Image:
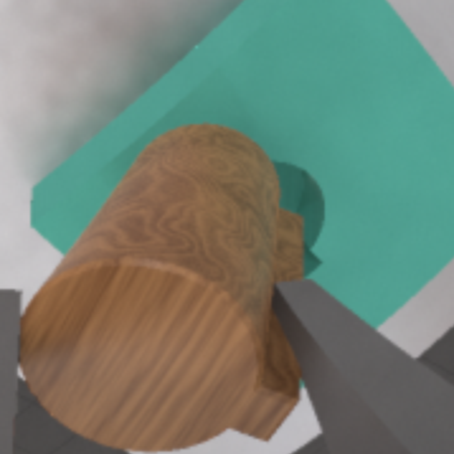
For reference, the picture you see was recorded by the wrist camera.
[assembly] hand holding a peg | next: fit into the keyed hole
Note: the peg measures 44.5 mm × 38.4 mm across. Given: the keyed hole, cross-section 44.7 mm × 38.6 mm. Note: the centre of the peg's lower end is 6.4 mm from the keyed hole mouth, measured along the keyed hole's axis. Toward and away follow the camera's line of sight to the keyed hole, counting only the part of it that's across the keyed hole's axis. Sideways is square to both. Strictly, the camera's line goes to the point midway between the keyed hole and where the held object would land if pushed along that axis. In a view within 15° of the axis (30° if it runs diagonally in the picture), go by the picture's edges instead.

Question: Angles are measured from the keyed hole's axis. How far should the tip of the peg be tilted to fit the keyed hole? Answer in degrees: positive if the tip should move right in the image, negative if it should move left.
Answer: -15°
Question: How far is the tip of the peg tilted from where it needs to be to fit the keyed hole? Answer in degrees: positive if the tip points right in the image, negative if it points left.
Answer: +15°
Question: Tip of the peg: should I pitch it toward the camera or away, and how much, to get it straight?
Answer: Toward, 14°
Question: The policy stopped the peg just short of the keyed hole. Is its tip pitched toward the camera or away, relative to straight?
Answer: Its tip is pitched away from the camera.
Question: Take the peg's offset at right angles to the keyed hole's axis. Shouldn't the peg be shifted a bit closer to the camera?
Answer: No
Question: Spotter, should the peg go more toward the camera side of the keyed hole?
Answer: No
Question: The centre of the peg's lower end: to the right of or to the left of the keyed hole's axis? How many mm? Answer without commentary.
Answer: 8.6 mm left
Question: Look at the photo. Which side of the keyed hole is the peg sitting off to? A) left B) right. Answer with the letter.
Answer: A
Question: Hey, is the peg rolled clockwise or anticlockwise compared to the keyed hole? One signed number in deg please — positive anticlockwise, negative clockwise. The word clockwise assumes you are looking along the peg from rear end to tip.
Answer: 26
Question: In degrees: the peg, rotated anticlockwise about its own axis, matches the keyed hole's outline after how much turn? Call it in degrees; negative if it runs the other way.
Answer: -26
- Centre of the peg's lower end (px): x=202, y=194
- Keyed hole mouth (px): x=258, y=225
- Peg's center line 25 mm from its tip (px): x=188, y=235
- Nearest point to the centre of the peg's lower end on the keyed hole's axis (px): x=265, y=236
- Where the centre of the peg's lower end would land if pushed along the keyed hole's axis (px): x=197, y=184
